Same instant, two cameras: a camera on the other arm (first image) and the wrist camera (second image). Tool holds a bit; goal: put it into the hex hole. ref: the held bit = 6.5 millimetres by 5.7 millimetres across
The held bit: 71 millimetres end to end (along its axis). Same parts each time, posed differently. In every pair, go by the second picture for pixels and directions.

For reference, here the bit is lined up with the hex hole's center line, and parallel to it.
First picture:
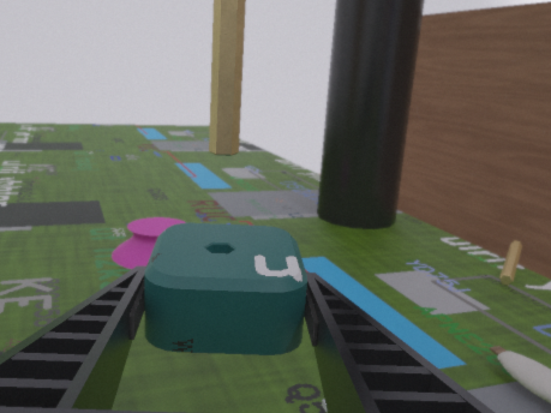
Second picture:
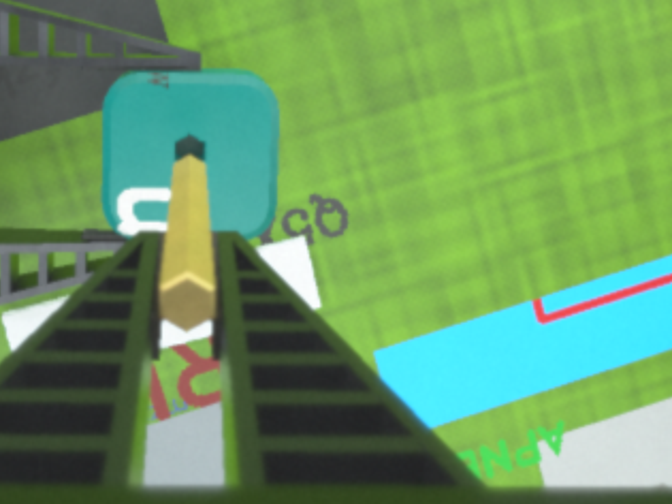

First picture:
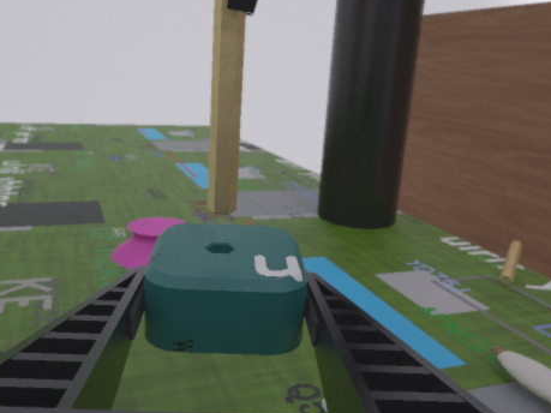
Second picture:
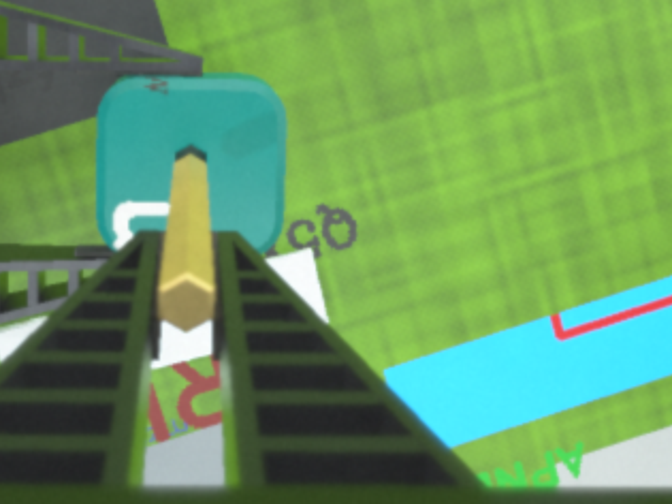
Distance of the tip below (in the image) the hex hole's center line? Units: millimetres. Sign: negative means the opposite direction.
0.0

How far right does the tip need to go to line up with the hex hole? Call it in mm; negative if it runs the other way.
0.1

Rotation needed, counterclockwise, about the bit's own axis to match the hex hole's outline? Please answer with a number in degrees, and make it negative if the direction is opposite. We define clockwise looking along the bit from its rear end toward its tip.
0
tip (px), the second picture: (190, 171)
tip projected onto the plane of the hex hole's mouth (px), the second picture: (190, 162)

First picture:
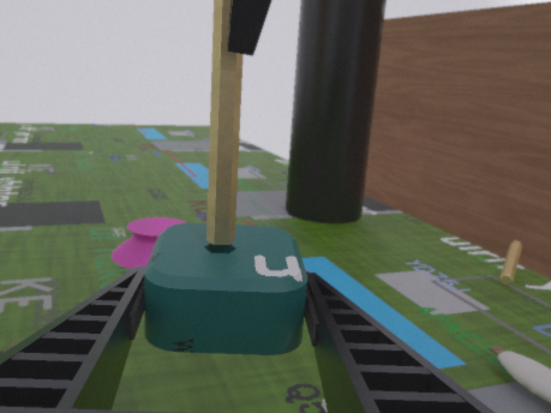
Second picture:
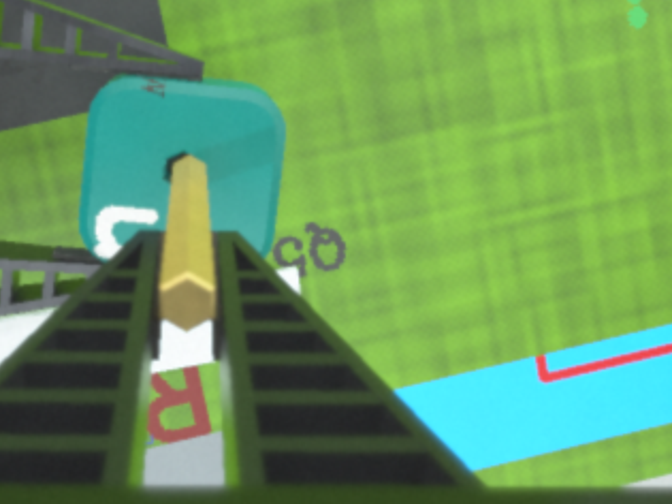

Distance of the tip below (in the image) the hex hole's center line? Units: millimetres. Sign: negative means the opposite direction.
0.1

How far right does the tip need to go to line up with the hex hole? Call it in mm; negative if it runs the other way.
-1.3

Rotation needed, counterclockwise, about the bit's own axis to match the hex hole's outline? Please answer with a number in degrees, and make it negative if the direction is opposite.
-5
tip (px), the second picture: (189, 172)
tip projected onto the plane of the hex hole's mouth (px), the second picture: (189, 171)

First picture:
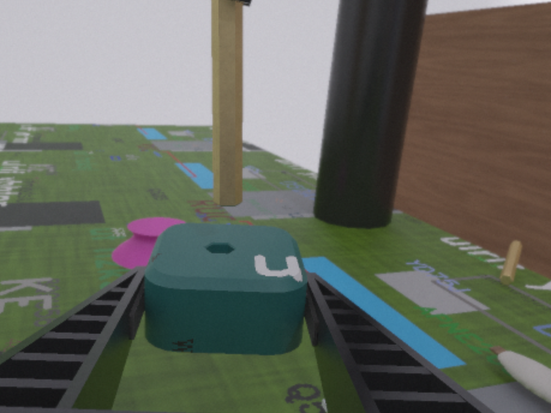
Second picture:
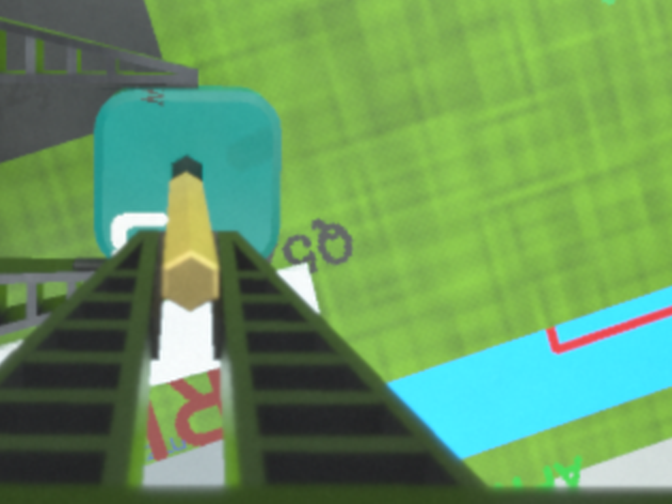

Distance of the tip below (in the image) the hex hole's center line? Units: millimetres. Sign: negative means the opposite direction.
1.3

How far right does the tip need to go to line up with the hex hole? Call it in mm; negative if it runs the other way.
0.2

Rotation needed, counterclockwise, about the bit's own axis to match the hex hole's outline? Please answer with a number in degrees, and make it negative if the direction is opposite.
0
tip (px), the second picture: (185, 190)
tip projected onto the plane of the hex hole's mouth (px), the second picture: (185, 180)

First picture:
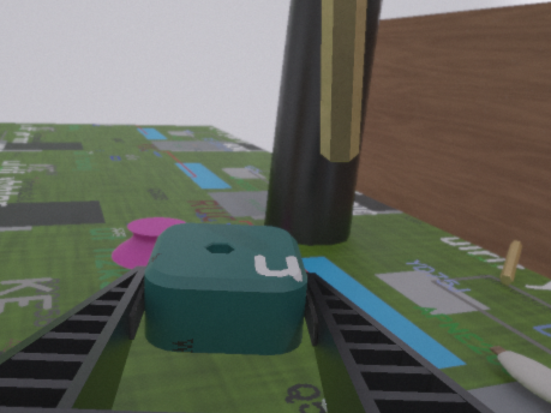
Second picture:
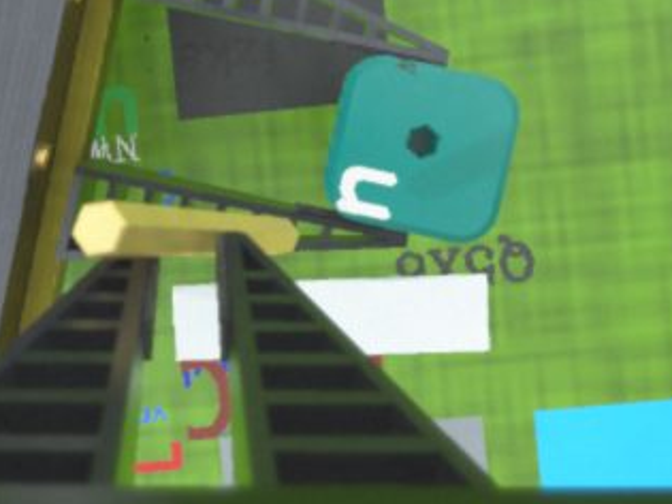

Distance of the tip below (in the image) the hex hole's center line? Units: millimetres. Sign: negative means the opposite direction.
14.9

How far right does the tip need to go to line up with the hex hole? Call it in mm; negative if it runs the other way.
27.3

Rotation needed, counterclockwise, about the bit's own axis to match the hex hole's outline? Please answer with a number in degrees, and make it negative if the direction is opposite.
8
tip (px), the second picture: (282, 236)
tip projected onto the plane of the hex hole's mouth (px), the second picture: (287, 213)
